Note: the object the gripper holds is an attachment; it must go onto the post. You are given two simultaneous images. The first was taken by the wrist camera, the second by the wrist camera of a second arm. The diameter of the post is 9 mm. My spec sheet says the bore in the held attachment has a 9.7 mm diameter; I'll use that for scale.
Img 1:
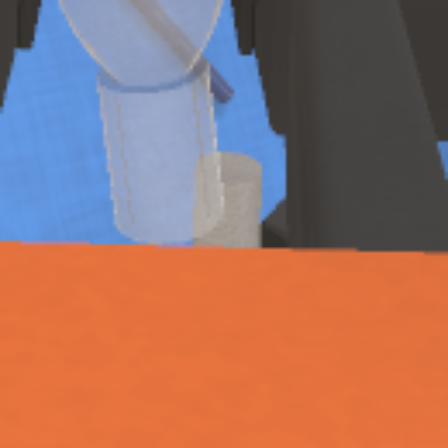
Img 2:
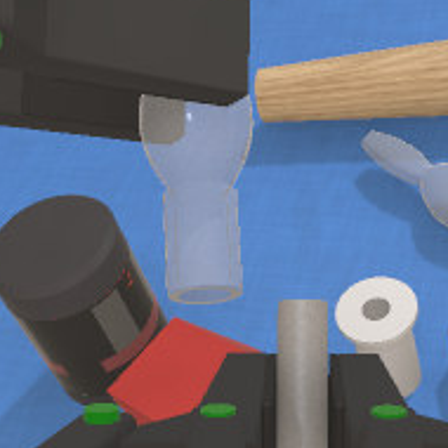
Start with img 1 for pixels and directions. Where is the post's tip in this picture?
[228, 167]
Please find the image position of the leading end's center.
[170, 216]
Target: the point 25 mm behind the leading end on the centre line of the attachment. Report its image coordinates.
[146, 24]
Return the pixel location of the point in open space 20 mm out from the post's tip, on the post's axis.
[233, 23]
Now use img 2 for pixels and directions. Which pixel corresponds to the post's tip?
[302, 302]
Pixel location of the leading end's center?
[205, 295]
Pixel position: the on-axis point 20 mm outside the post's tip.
[303, 191]
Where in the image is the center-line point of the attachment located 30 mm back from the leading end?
[197, 138]
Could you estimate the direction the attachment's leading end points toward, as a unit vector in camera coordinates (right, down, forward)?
[0.07, 0.97, -0.25]
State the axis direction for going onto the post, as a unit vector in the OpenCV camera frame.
[-0.01, 0.99, -0.13]
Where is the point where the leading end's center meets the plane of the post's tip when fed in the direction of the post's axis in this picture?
[205, 301]
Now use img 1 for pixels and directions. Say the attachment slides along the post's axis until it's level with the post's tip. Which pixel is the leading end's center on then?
[170, 224]
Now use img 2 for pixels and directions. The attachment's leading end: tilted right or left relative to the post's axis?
Right
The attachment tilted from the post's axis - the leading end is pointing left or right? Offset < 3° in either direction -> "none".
Right
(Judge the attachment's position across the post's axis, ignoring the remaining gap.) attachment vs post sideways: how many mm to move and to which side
17.4 mm, right
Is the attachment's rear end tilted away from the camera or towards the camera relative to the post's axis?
Away
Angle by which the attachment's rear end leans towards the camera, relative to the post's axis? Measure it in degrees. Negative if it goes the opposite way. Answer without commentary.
-7
